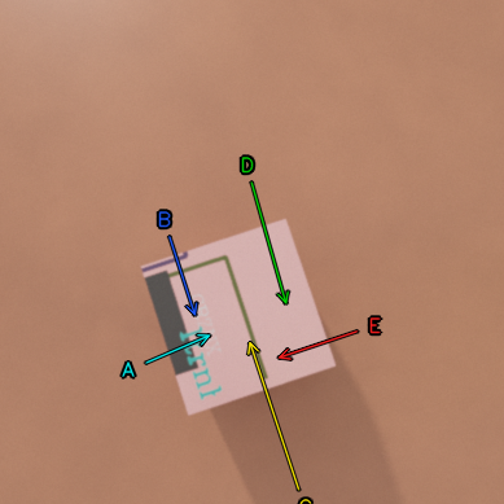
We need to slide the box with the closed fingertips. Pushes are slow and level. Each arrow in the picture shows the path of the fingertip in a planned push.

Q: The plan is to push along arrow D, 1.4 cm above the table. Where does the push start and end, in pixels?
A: From (251, 182) to (285, 302)

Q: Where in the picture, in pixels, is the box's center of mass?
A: (242, 320)

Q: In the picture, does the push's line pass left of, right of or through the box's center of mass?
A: Right of it

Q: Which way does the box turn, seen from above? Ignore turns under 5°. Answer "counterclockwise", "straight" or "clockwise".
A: clockwise
